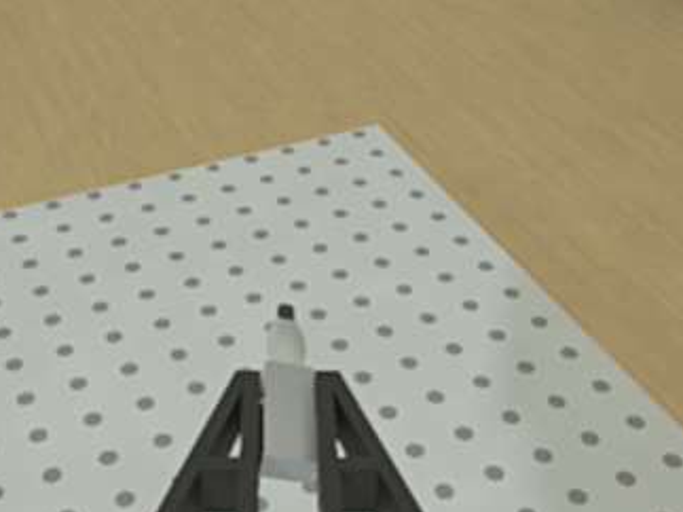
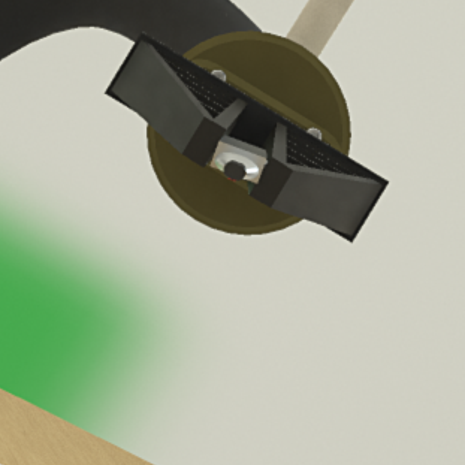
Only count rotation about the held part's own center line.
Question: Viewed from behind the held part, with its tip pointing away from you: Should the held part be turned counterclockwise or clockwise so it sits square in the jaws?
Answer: Counterclockwise
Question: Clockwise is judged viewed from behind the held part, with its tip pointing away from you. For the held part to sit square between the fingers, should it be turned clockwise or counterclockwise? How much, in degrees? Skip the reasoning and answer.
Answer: 11 deg counterclockwise
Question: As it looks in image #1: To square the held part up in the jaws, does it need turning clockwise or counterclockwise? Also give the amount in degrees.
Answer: 11 deg counterclockwise
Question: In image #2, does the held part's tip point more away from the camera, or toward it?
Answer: Toward
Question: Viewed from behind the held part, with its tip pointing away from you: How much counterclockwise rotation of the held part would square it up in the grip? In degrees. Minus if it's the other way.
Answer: 11
